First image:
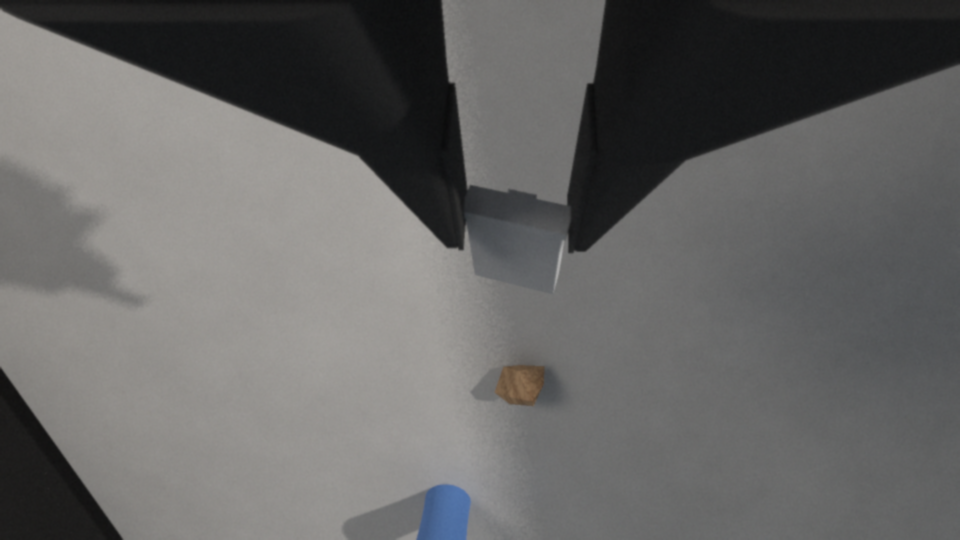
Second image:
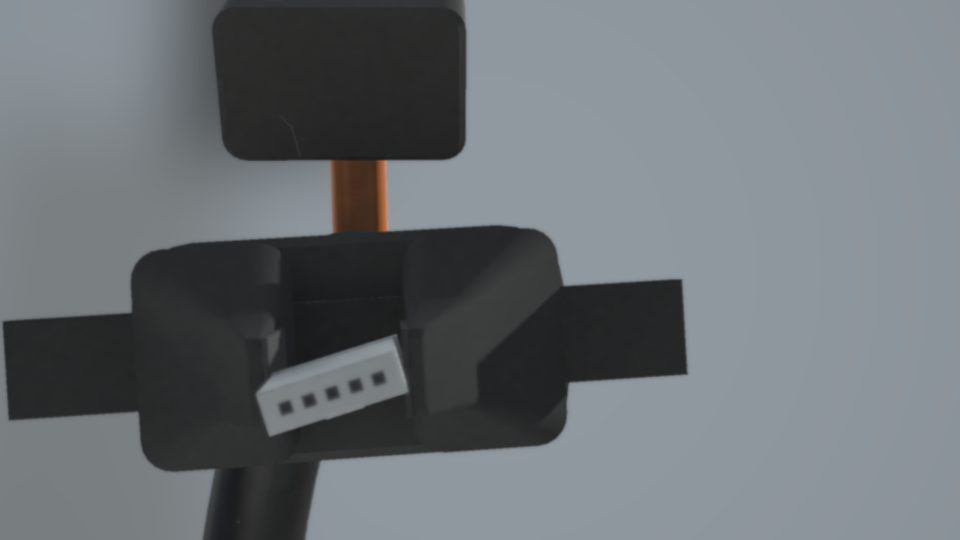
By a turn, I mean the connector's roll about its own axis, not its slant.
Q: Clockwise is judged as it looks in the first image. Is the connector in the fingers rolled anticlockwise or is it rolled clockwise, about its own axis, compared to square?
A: clockwise

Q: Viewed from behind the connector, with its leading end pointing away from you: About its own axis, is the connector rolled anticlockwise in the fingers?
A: no

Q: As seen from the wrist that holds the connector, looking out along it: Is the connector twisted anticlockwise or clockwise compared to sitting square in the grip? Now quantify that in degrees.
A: clockwise, 14°
